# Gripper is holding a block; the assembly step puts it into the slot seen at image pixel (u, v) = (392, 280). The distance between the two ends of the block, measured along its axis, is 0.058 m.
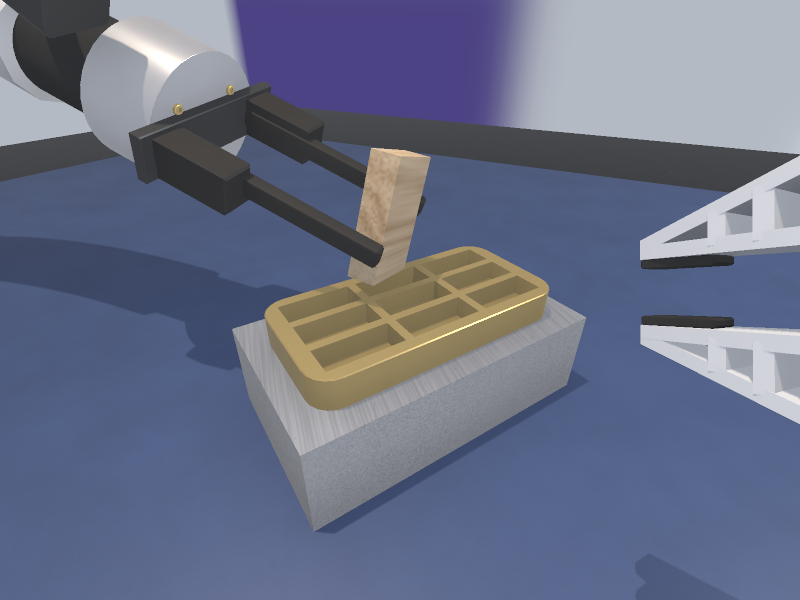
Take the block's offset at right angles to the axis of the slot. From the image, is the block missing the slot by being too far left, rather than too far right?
Yes

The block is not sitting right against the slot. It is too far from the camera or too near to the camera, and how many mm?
Too near to the camera, by 4.7 mm.

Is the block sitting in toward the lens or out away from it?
in

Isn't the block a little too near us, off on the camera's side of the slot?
Yes

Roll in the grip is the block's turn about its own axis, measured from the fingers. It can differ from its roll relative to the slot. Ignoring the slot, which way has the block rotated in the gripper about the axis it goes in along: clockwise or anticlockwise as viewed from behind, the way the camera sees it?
clockwise

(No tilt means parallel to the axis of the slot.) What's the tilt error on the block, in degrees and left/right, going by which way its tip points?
12° left

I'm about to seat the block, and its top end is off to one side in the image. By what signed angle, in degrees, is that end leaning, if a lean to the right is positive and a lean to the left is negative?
12°

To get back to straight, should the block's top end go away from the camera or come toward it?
Toward

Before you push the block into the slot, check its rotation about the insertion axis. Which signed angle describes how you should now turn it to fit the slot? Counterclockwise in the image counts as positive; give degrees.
-31°

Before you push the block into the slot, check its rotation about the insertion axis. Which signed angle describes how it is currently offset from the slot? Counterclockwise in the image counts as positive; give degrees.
+31°

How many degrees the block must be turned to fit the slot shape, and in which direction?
31° clockwise
